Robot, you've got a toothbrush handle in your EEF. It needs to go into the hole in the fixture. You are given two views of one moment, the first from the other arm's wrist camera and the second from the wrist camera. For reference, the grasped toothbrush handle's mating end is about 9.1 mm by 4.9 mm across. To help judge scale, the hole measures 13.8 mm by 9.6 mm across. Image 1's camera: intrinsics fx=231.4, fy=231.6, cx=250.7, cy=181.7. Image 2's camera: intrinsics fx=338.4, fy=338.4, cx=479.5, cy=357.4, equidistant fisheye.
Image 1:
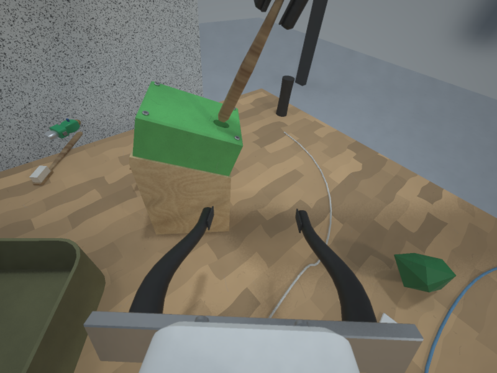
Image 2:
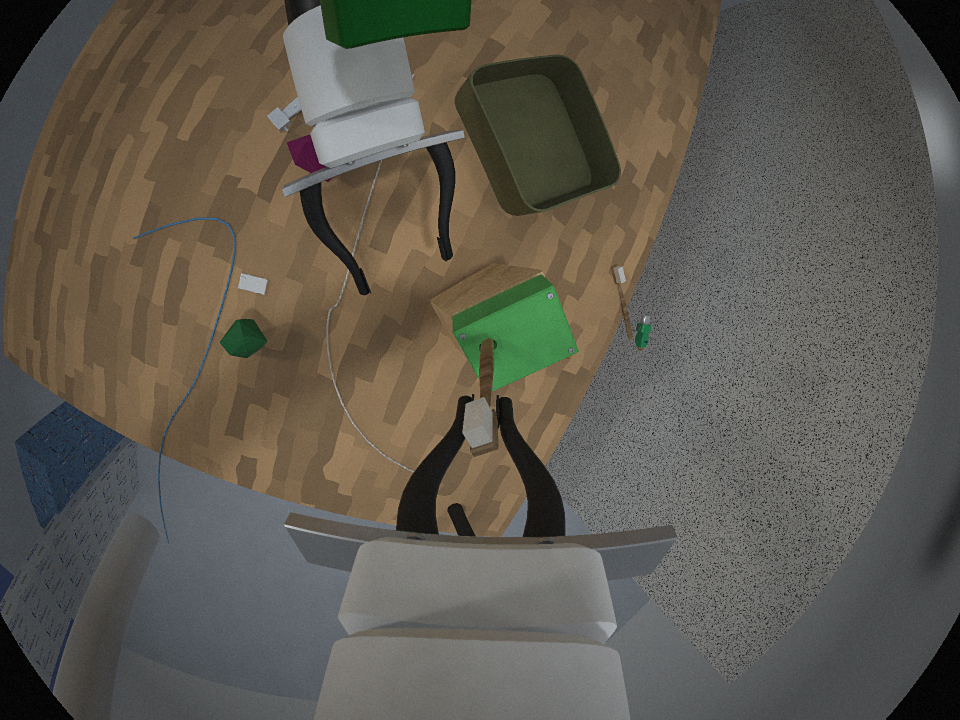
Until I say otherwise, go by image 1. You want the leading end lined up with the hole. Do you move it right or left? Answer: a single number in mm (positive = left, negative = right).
-1

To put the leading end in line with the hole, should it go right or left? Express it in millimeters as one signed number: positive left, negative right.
-1

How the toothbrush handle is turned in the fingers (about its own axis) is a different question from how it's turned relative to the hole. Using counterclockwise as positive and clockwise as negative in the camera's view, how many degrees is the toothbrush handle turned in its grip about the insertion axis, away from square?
+26.1°

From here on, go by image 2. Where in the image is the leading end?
[487, 340]

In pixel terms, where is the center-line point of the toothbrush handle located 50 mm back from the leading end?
[486, 374]

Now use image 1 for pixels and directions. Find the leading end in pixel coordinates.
[221, 120]

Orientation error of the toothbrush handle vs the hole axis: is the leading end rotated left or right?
Left

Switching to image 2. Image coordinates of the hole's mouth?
[487, 346]

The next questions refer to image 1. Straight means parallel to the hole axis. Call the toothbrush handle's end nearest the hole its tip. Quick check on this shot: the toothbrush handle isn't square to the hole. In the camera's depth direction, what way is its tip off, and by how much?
Away from the camera, 1.9°

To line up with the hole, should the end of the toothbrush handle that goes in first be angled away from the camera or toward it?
toward

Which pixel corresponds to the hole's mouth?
[221, 123]

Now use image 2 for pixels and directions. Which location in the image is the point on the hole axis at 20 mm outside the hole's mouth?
[490, 358]

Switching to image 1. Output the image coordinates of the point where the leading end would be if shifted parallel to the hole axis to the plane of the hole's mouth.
[218, 128]

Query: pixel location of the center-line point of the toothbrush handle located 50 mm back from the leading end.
[250, 60]

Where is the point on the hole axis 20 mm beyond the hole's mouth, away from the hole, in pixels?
[229, 102]

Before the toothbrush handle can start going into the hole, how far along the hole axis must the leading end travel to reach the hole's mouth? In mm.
7 mm

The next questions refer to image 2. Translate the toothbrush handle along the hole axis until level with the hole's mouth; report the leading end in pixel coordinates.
[486, 336]

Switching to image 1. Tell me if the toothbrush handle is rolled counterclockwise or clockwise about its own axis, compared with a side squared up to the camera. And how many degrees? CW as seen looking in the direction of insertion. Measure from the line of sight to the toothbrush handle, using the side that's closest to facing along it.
Hard to tell from this view: somewhere between 6.0° counterclockwise and 45.0° counterclockwise. I'd look again from closer, or from another side.

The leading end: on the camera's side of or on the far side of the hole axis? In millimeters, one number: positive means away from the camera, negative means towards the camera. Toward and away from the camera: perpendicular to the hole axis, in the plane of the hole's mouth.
-8

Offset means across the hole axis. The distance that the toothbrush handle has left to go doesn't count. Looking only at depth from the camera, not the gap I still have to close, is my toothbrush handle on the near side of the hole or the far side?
It's on the near side.

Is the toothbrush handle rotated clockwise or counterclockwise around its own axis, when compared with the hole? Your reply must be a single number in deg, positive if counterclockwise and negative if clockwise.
-0.6

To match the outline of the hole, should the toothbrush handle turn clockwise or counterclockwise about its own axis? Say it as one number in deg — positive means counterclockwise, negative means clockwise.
0.6

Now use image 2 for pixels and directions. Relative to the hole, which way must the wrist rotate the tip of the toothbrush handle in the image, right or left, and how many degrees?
Left, 5.5 degrees

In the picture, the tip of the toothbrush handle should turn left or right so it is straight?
left
